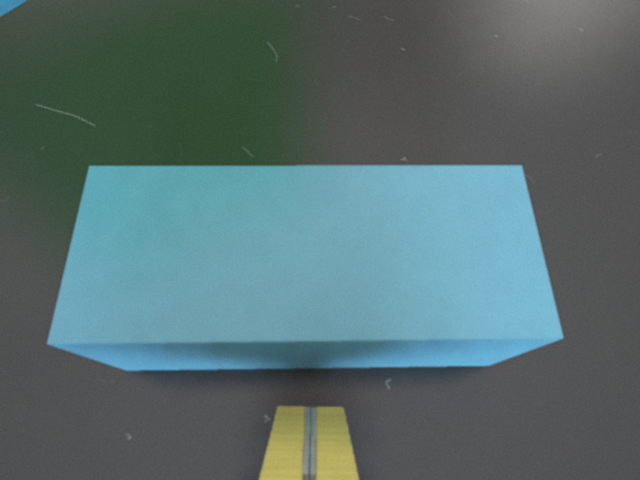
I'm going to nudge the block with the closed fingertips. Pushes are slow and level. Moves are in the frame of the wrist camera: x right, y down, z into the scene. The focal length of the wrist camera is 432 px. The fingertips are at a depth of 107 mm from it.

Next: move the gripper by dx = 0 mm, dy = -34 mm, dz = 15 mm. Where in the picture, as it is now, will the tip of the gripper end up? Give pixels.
(311, 302)

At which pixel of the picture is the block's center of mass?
(308, 275)

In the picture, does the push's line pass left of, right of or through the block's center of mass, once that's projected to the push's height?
Through it

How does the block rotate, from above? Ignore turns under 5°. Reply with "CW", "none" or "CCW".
none

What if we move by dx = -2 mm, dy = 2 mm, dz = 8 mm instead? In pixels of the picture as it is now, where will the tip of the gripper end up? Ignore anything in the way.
(301, 443)
